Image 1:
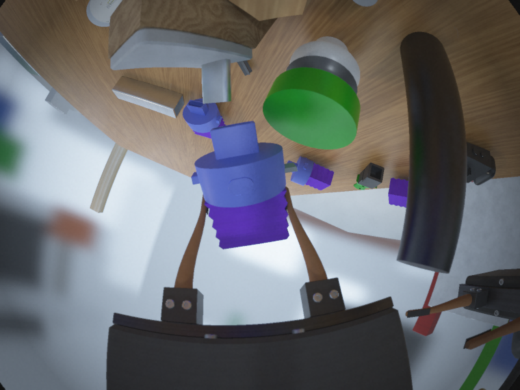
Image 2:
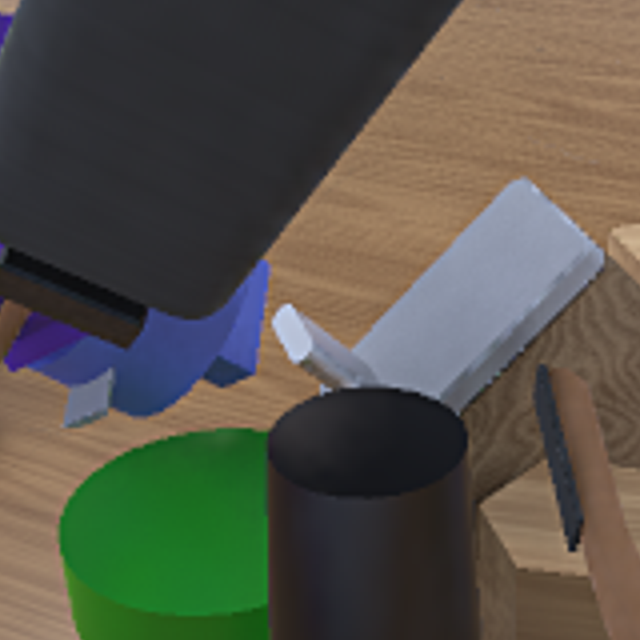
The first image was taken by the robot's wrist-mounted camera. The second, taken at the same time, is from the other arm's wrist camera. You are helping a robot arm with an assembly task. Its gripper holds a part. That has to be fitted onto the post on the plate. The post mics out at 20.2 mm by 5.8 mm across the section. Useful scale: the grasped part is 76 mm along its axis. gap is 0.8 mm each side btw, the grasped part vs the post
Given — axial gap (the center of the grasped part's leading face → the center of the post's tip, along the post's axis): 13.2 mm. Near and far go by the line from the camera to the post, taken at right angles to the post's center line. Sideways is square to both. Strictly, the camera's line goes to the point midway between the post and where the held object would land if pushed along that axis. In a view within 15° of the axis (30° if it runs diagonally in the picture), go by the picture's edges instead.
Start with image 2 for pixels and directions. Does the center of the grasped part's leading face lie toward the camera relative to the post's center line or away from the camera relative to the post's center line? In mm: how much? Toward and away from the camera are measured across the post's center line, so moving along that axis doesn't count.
7.9 mm toward

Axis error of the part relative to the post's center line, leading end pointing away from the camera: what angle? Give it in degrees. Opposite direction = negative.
+4

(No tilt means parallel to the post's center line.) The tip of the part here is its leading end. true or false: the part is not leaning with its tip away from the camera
false

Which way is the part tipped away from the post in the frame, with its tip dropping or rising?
rising

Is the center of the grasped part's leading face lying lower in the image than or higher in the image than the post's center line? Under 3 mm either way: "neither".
lower

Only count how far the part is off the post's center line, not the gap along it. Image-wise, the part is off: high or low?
Low

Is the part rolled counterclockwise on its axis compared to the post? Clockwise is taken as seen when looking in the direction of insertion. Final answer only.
no

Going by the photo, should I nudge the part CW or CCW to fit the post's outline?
Nudge it 38° CCW.
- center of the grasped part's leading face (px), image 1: [232, 125]
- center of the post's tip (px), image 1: [216, 102]
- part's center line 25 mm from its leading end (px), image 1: [240, 166]
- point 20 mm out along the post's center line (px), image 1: [218, 136]
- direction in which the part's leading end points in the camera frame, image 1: [-0.15, -0.87, -0.47]
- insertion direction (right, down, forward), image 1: [-0.02, -0.89, -0.46]
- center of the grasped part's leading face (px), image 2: [246, 326]
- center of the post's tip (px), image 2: [291, 332]
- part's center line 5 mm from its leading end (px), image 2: [226, 315]
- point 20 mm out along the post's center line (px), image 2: [219, 277]
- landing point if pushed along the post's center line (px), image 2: [295, 362]
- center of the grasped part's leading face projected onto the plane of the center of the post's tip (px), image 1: [231, 101]
